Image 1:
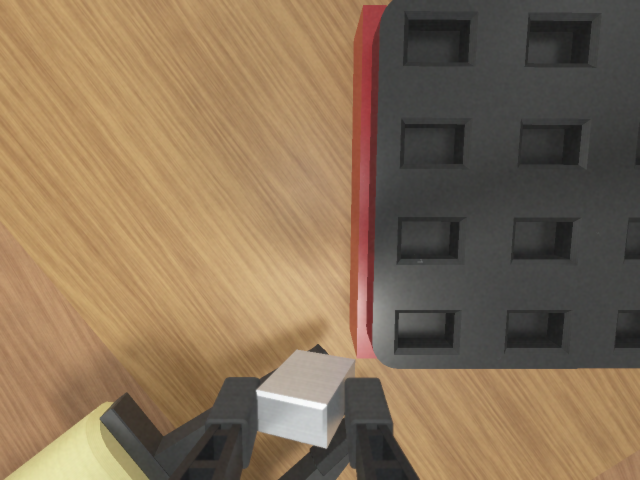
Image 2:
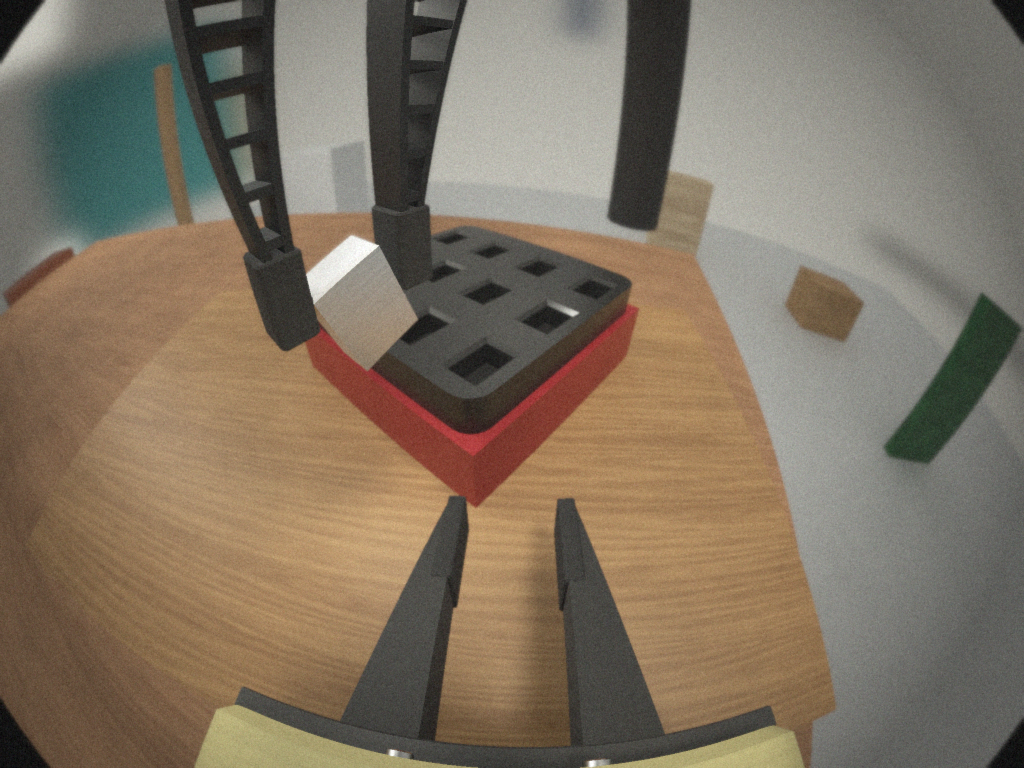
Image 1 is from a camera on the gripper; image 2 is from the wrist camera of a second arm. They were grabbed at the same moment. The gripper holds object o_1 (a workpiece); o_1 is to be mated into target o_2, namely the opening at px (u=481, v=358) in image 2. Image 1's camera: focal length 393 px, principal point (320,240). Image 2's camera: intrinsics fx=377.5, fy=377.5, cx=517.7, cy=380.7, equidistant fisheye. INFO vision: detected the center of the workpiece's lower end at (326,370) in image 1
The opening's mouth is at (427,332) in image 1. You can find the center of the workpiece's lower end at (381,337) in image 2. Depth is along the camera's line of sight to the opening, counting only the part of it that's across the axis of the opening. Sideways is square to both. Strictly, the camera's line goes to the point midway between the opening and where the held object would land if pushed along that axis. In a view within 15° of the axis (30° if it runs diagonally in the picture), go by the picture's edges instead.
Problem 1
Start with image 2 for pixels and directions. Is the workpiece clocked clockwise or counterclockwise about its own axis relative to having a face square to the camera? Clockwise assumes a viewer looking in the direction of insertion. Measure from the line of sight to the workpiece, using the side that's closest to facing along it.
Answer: counterclockwise
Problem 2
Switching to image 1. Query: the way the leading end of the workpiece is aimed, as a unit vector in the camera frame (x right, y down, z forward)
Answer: [0.35, -0.15, 0.93]
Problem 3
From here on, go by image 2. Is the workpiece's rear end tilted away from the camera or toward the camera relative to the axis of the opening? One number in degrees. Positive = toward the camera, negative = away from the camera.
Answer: 15
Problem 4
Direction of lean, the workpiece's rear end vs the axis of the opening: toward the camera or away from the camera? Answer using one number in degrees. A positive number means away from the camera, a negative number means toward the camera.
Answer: -15
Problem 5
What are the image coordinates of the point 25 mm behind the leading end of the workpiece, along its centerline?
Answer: (333,265)
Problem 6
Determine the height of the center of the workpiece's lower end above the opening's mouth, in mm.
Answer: 28.6 mm
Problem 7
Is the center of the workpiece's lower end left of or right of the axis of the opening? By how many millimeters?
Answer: left, 28.8 mm
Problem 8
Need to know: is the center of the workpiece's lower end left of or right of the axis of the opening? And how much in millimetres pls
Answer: left, 28.8 mm
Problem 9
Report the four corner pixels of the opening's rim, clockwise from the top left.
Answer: (447,364), (486,339), (514,353), (475,381)
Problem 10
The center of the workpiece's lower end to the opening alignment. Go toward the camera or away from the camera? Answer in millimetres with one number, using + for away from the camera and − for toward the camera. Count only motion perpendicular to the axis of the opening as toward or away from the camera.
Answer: 24.3
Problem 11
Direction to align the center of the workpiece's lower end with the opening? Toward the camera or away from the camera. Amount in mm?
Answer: away, 24.3 mm
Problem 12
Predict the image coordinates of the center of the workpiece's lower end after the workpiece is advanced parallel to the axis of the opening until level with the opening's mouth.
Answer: (398,417)
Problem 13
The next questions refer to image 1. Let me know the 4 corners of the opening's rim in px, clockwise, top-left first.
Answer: (400,314), (456,314), (454,350), (398,350)
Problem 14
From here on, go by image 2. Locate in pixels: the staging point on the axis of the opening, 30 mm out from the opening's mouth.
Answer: (482,281)
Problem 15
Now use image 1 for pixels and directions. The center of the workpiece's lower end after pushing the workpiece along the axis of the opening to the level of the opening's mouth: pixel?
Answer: (323,333)
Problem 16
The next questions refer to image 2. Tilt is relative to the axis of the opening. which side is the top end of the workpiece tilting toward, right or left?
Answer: left
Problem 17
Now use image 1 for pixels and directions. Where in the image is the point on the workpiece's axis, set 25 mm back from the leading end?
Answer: (289,419)
